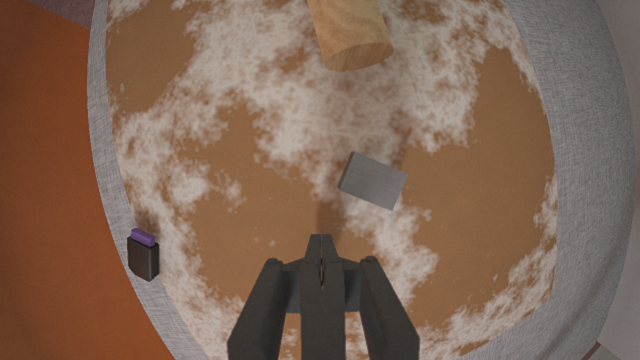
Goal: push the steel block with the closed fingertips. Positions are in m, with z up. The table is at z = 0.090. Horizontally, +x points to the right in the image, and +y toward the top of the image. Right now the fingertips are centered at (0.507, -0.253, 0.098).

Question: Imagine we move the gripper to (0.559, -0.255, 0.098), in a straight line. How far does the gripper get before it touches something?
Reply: All the way

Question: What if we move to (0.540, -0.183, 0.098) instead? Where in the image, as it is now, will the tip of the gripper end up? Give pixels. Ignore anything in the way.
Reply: (379, 130)

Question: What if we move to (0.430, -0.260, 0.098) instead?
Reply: (203, 254)

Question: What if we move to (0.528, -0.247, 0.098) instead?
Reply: (357, 239)

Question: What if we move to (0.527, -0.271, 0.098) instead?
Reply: (353, 276)

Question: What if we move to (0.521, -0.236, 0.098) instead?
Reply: (346, 222)

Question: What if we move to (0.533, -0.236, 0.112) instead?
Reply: (371, 229)
